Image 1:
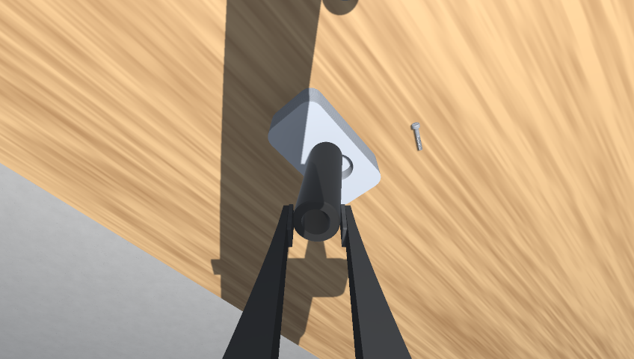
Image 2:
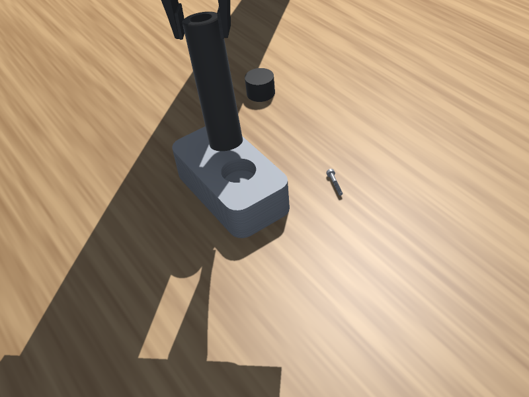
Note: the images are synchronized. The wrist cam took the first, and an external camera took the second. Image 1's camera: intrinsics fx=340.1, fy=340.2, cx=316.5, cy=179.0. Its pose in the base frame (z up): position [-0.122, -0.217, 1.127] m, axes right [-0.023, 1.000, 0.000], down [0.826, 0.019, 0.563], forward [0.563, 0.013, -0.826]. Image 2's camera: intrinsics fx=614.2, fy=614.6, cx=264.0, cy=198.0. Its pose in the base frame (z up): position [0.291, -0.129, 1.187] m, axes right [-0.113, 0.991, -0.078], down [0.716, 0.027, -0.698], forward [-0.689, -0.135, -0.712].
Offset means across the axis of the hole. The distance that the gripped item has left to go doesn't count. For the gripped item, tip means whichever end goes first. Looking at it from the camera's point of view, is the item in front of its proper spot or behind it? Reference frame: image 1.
front
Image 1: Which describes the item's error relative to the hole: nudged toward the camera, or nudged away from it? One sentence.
It's nudged toward the camera.
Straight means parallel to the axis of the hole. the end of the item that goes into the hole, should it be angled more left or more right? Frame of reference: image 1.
left
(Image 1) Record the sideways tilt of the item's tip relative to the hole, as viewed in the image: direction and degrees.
Right, 4°
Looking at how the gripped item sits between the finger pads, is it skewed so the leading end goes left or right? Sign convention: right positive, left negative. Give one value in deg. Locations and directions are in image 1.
5
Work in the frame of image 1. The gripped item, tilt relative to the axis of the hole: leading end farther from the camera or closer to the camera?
Farther
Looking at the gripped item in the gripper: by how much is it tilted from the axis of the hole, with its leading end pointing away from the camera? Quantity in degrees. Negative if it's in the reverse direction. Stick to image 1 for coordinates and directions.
10
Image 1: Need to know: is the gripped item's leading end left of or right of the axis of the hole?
Left
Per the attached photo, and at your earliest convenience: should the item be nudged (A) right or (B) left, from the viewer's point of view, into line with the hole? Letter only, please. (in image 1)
A
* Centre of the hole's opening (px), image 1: (337, 167)
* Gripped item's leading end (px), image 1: (326, 157)
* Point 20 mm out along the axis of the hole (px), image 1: (339, 183)
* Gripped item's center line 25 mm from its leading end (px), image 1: (323, 172)
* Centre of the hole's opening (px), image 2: (238, 170)
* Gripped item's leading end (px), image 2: (226, 142)
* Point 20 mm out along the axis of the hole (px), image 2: (235, 146)
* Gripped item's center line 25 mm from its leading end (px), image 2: (219, 107)
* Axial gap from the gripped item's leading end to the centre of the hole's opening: 10.8 mm
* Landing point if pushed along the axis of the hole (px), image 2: (228, 154)
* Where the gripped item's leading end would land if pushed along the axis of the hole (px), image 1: (325, 149)
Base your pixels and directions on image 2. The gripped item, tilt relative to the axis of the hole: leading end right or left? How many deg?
2° right
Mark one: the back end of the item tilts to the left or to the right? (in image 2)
left
